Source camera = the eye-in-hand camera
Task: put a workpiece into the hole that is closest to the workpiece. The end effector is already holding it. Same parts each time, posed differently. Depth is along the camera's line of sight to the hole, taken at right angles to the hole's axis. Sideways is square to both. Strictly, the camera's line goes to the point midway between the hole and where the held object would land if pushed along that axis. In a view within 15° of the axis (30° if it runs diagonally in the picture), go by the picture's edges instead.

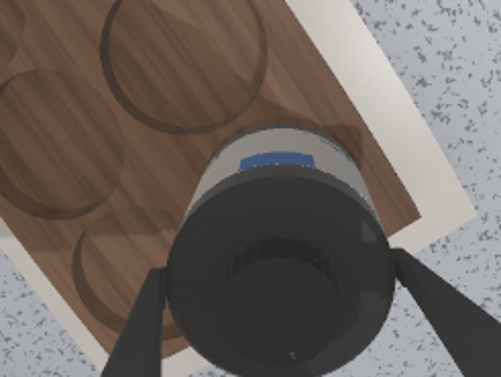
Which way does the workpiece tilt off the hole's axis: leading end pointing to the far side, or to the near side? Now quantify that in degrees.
far side, 2.2°

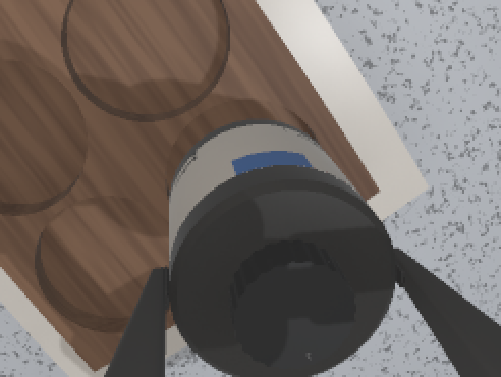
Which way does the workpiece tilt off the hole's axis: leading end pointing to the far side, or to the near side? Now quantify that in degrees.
0.0°

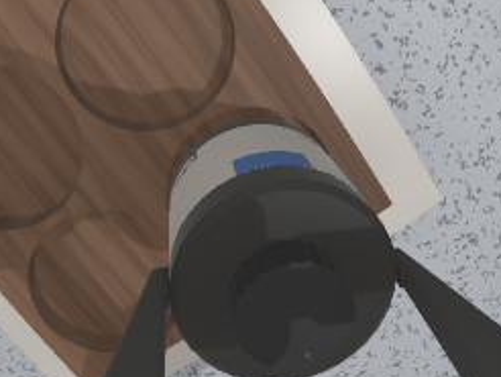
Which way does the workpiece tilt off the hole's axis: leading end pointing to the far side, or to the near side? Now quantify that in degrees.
far side, 0.1°

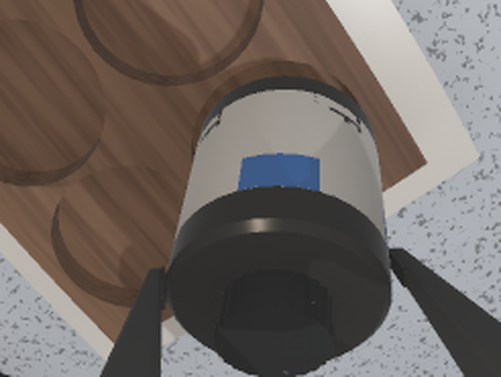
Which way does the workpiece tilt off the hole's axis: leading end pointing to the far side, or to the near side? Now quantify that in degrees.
near side, 11.9°

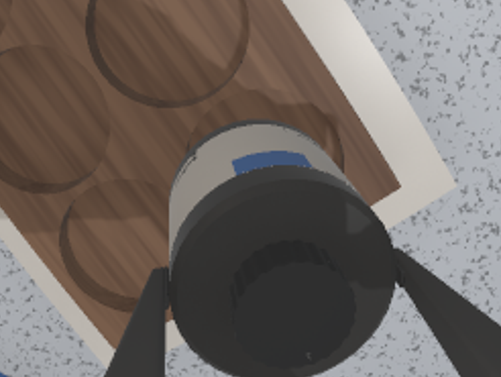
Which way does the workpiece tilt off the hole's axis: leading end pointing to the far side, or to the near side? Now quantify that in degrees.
far side, 1.2°
